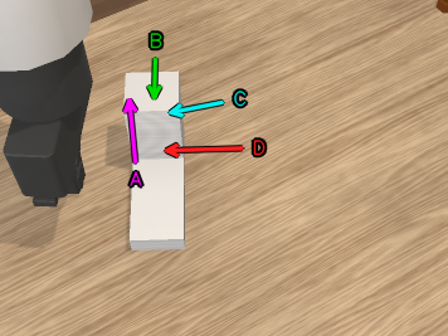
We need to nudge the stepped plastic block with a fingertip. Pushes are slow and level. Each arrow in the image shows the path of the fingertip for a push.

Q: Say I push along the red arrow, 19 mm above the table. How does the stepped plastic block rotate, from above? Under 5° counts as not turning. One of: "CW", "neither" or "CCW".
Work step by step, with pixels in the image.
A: The push goes from (241, 148) to (166, 150).
In the image, it goes mostly left.
The center of mass is at (156, 145). Projected to the push's height, it's at (157, 150).
The push's line passes through the center of mass.
Pushing left, through the center of mass, slides it with almost no turn.
Answer: neither
